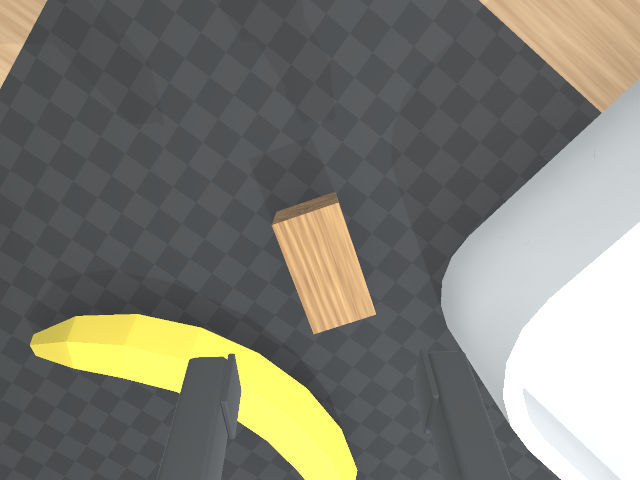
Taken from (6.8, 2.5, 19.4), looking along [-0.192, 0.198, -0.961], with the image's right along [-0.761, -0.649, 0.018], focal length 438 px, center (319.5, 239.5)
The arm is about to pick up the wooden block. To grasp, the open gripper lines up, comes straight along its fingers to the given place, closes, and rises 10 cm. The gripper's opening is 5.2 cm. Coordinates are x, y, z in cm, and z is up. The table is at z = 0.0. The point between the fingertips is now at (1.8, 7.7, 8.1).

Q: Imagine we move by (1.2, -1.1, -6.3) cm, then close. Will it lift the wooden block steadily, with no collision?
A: Yes
